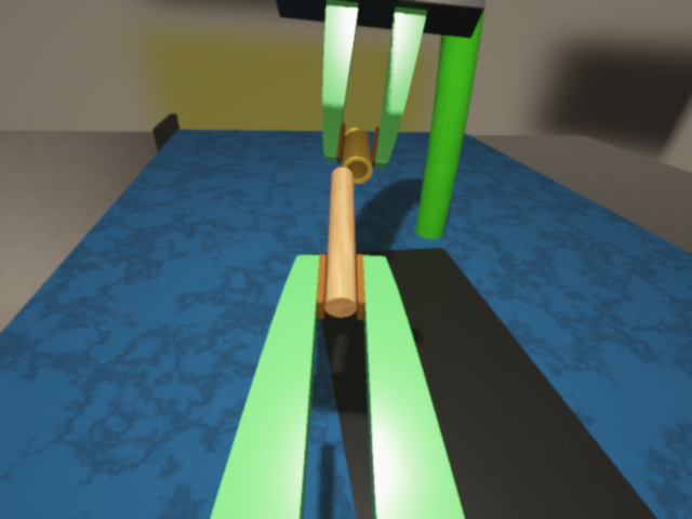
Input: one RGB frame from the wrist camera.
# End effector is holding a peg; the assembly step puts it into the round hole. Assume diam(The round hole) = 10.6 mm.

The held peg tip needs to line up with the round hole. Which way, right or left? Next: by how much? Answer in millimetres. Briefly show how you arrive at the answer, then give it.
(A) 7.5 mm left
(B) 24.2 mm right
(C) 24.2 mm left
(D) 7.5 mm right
Tip at (342, 177), round hole at (357, 171)
Gap along the axis ≈ 24.1 mm
Pushed straight in, it lands at (342, 151)
Its miss has a component of 14.4 px left
Scale that way ≈ 1.91 px/mm
Offset = 14.4 / 1.91 = 7.5 mm
Answer: D
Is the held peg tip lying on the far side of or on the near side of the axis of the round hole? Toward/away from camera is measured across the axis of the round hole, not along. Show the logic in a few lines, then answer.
Tip at (342, 177), round hole at (357, 171)
Gap along the axis ≈ 24.1 mm
Pushed straight in, it lands at (342, 151)
Its miss has a component of 20.3 px to the near side
Scale that way ≈ 1.73 px/mm
Offset = 20.3 / 1.73 = 11.7 mm
Answer: Near side
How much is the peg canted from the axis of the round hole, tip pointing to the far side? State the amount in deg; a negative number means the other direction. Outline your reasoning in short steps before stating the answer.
If it were straight, the peg would be seen about 32° from end-on
It's seen about 32° from end-on
Its tail end leans 32 - 32 = 0°
Answer: 0
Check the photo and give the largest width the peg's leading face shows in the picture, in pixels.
22 px
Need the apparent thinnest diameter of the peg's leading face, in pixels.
19 px
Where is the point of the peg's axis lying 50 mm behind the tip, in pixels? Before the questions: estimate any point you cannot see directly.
(341, 251)
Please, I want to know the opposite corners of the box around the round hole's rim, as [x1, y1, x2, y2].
[347, 162, 367, 179]
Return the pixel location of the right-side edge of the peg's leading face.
(353, 176)
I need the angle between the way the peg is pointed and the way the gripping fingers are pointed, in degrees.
0°
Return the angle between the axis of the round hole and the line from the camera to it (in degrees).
31°
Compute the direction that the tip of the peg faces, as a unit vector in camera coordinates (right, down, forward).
[0.00, -0.71, 0.71]
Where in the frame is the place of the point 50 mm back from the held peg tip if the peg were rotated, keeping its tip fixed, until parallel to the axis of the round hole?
(341, 251)
